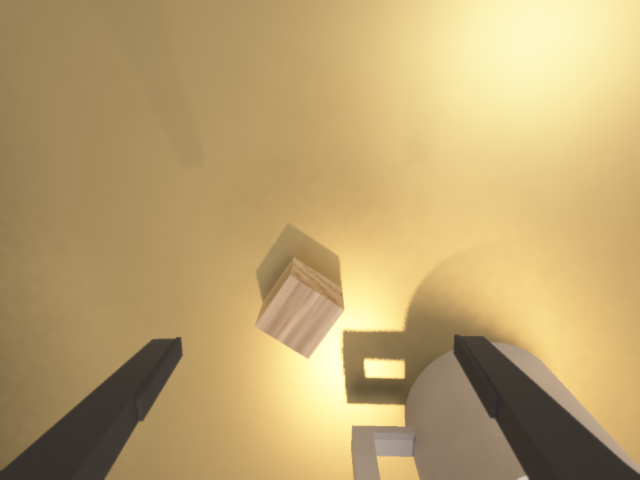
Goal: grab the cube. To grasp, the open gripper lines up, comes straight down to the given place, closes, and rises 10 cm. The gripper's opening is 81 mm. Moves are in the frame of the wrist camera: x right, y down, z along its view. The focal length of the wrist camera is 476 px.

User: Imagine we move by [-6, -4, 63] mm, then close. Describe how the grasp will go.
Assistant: It's held firmly, and lifts cleanly.
